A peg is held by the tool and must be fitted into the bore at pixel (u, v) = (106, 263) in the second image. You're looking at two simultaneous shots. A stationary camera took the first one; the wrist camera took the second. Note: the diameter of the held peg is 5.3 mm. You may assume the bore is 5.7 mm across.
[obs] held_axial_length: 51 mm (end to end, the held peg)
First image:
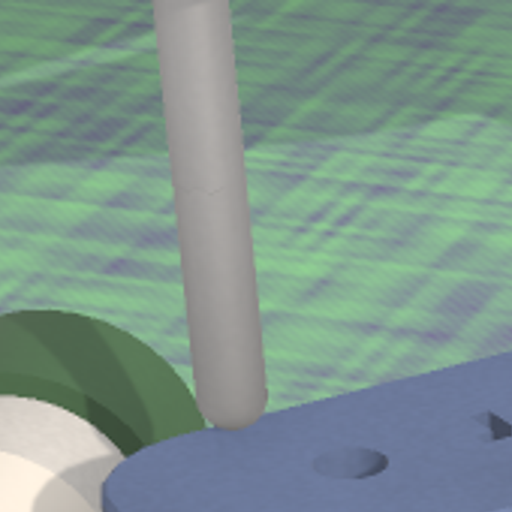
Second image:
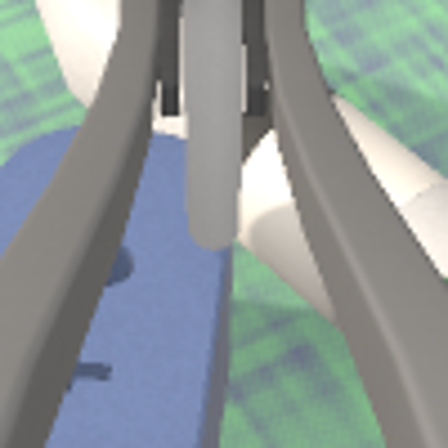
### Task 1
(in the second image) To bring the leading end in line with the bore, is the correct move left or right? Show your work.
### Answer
Leading end at [214, 240], bore at [106, 263]
Gap along the axis ≈ 0.2 mm
Pushed straight in, it lands at [214, 241]
Its miss has a component of 107.8 px right
Scale that way ≈ 9.96 px/mm
Offset = 107.8 / 9.96 = 10.8 mm
Answer: Left
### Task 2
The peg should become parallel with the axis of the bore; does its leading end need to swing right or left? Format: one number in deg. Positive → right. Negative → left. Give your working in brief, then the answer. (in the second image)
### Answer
Leading end at [214, 240]
30 mm back along its center line: [212, 25]
If it were straight, that would be at [217, 34]
The difference has a component of 4.3 px left
At about 11.14 px/mm, that's 4.3 / 11.14 = 0.4 mm
Its top leans asin(0.4 / 30) = 1° that way, so its leading end points right
Answer: -1
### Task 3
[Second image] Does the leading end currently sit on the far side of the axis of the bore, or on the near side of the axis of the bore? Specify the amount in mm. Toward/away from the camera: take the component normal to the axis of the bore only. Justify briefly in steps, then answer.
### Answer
The second image: leading end at [214, 240], bore at [106, 263]
The first image: leading end at [234, 426], bore at [350, 463]
Let g be the gap along the axis, d the offset away from the second image's camera, and s the offset to the right in the second image
s ≈ 10.8 mm
In the second image it looks 1.6 mm out along the axis: 0.6 g + 0.8 d - 0.04 s = 1.6
In the first image it looks 3.2 mm out along the axis: 0.91 g - 0.25 d + 0.34 s = 3.2
Solving: g = 0.1 mm, d = 2.4 mm
Answer: Far side, 2.4 mm
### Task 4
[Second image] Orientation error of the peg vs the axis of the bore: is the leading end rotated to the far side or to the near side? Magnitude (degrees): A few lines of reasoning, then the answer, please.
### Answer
If it were straight, the peg would be seen about 37° from end-on
It's seen about 39° from end-on
Its top leans 39 - 37 = 2° to the far side, so its leading end points to the near side
Answer: Near side, 2°
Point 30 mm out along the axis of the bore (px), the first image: [325, 84]
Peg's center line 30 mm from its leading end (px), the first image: [196, 55]
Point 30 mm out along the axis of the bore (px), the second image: [95, 57]
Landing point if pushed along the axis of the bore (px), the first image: [235, 428]
